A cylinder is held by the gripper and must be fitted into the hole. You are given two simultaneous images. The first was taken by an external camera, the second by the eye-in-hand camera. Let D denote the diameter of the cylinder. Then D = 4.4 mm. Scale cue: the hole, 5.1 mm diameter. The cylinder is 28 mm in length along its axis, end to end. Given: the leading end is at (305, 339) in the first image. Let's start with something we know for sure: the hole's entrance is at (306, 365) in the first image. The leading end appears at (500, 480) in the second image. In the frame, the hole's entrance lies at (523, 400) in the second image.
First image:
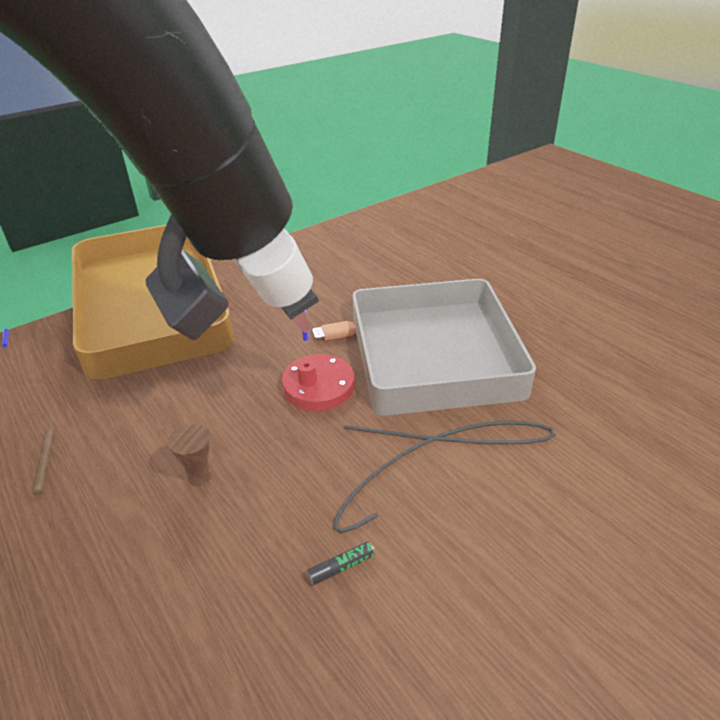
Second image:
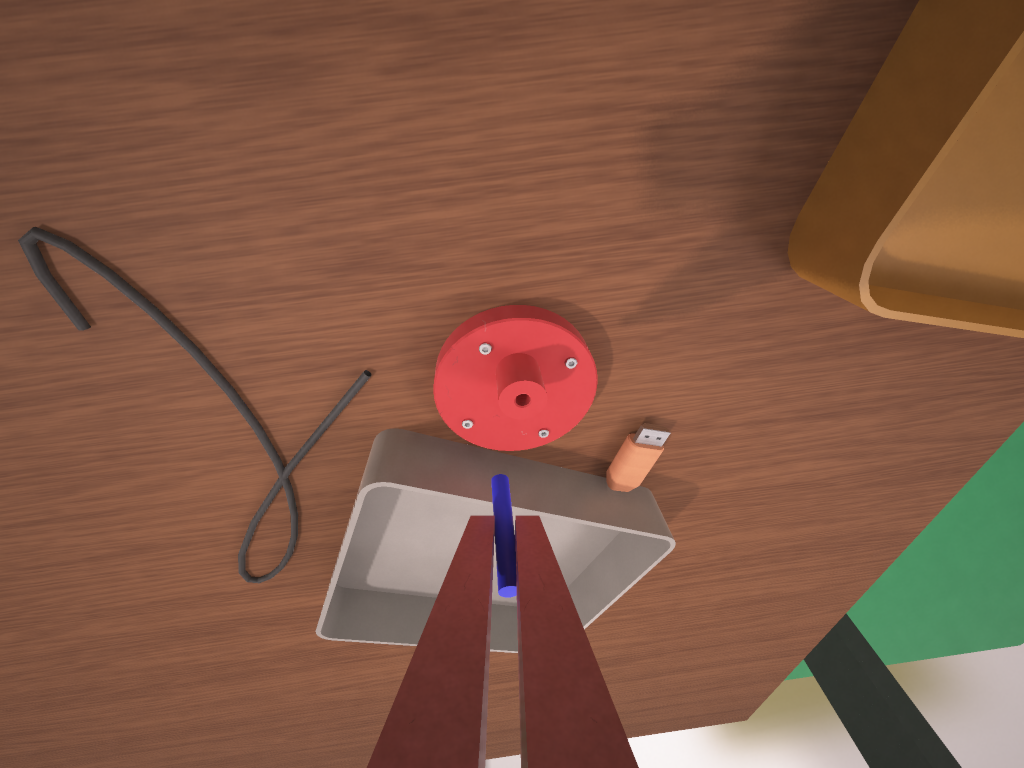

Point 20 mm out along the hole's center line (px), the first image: (304, 346)
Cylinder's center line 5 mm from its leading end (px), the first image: (305, 334)
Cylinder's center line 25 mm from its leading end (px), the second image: (508, 578)
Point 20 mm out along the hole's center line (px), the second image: (531, 443)
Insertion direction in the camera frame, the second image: [-0.09, -0.58, 0.81]
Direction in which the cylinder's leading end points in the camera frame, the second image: [-0.09, -0.58, 0.81]
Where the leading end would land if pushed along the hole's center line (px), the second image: (492, 396)
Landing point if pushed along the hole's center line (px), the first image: (308, 372)
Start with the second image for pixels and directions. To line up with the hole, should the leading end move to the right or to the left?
Right
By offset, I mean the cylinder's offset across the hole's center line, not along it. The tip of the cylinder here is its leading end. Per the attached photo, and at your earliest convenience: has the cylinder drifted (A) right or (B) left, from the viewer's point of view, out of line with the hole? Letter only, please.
B
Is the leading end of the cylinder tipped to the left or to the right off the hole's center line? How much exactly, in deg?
0 degrees
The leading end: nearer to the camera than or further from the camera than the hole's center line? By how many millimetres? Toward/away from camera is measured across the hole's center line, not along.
Nearer, 3 mm
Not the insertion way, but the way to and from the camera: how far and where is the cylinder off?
3 mm too close to the camera
